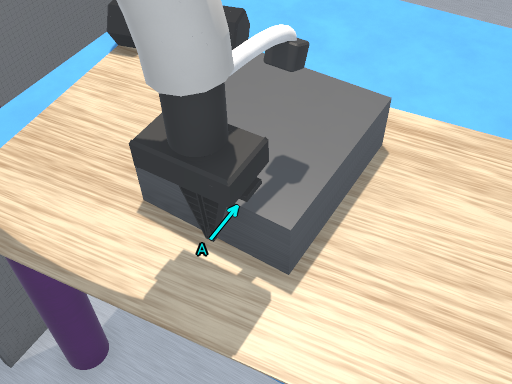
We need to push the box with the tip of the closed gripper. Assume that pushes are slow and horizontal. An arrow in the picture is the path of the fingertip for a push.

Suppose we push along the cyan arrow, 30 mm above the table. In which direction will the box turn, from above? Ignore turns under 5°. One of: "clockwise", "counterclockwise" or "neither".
neither
